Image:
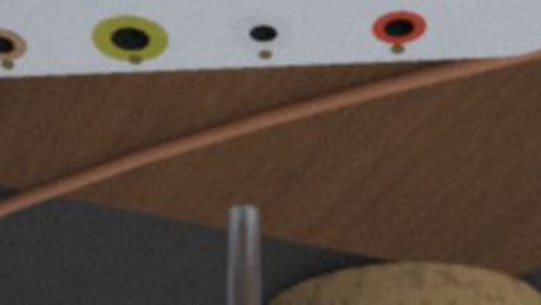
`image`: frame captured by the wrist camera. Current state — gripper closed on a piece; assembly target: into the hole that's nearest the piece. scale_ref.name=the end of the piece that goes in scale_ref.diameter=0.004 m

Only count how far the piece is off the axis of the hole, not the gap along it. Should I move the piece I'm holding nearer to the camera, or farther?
I should move it nearer.
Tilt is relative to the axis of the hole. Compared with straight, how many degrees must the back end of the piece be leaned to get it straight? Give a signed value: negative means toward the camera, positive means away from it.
+4°
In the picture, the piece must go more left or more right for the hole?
More right
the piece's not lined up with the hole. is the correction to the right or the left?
to the right
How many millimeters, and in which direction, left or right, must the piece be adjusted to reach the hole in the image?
2.7 mm, right
